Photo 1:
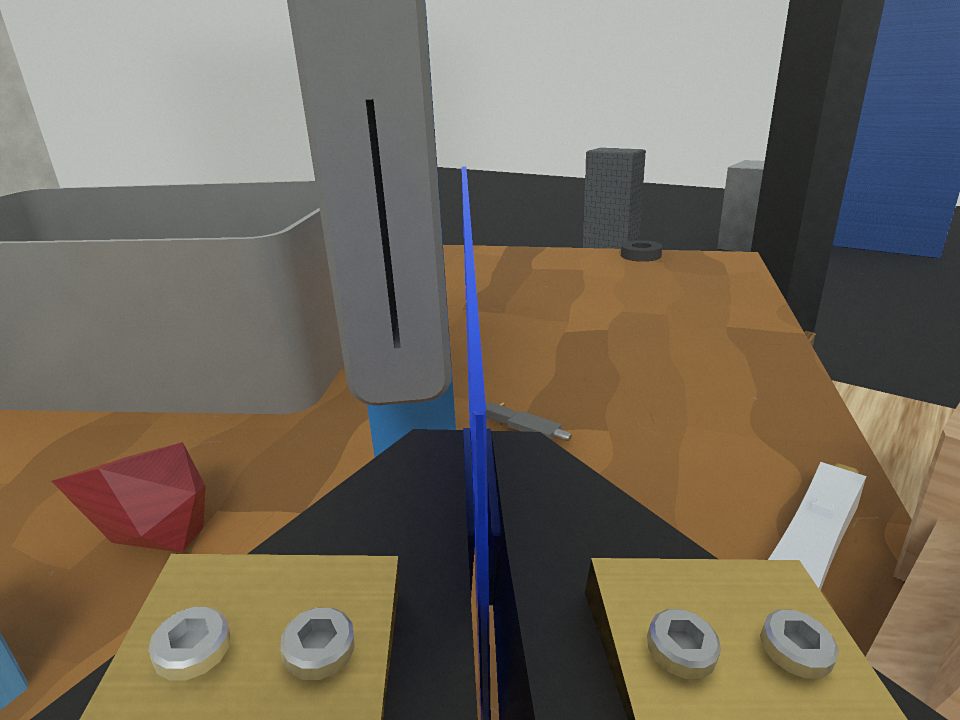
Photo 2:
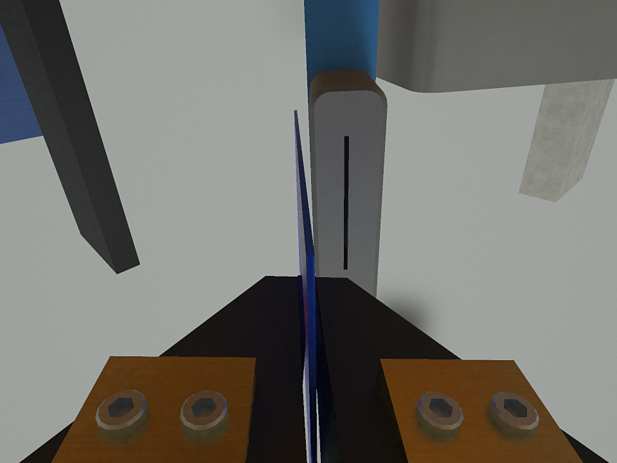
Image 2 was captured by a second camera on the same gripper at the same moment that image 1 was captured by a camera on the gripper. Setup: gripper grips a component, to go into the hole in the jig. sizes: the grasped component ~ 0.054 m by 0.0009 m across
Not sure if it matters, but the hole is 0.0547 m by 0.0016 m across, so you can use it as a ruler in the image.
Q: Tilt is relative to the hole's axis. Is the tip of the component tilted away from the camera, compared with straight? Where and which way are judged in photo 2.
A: Yes

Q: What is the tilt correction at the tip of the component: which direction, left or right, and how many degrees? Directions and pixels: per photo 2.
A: Right, 4°

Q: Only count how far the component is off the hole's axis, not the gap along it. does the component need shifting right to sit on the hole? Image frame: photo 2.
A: yes

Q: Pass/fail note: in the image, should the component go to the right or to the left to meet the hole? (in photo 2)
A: To the right

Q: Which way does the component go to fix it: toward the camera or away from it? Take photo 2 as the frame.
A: Away from the camera, 12 mm.

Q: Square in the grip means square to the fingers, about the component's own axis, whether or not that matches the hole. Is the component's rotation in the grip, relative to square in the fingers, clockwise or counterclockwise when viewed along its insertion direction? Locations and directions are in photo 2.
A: Counterclockwise

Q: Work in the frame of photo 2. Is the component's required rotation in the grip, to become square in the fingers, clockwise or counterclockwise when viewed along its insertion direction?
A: Clockwise
